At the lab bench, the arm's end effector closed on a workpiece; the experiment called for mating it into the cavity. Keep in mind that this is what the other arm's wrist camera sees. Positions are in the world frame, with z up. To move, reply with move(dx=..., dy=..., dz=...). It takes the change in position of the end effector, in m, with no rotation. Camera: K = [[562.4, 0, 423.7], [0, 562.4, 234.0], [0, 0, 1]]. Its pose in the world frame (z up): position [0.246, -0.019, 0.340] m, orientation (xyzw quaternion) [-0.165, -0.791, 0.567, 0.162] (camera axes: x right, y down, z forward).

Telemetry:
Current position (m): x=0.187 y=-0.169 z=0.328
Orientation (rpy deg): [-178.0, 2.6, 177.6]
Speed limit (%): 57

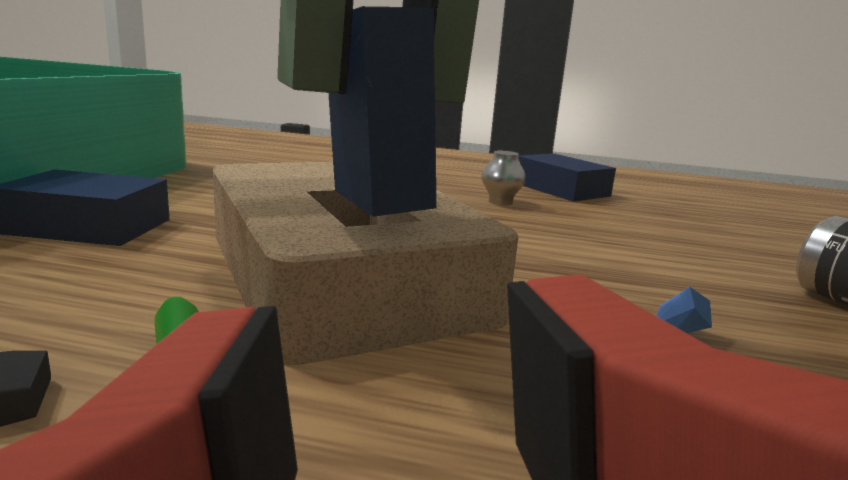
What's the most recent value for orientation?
[-178.0, 2.6, 177.6]
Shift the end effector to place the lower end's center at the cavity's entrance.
move(dx=0.000, dy=-0.018, dz=-0.007)
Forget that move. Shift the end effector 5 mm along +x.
move(dx=0.005, dy=0.000, dz=0.000)
